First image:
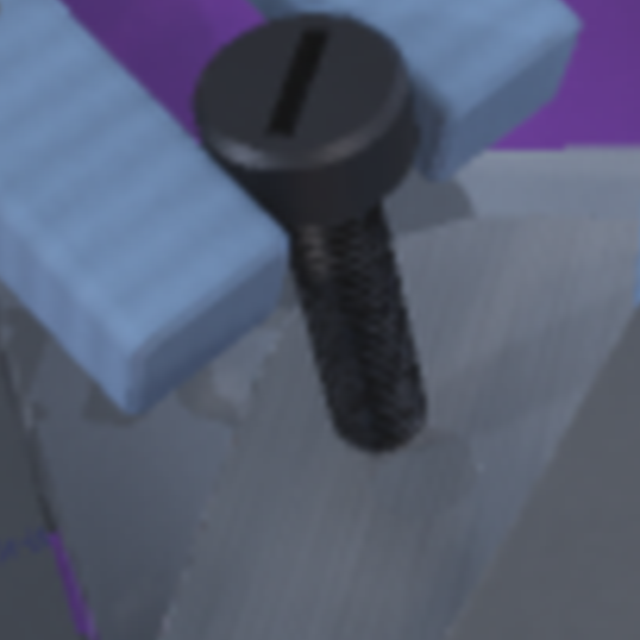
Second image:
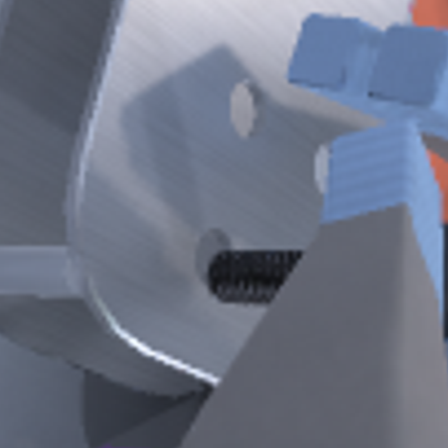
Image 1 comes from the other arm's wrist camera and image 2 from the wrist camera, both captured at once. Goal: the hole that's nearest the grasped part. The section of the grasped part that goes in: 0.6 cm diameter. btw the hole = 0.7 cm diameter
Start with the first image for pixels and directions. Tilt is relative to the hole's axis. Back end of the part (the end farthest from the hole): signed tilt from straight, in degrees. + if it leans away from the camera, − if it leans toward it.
-4°

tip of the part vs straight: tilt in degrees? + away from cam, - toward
+4°

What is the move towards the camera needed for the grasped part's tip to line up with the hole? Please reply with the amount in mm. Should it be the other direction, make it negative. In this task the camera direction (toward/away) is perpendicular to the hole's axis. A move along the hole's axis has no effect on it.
3

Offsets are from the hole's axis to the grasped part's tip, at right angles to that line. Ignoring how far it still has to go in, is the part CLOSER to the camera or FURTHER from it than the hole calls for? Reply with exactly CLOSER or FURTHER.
FURTHER

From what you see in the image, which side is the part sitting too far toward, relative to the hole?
The left
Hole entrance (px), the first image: (422,471)
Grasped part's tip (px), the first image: (380,416)
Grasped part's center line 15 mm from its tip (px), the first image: (342,261)
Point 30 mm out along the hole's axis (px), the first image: (343,115)
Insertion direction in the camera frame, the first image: [0.08, 0.73, 0.68]
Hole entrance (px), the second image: (215,258)
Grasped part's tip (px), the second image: (220,276)
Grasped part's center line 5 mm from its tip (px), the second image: (260,277)
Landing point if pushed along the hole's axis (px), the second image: (200,276)
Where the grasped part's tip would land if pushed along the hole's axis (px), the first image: (387,445)
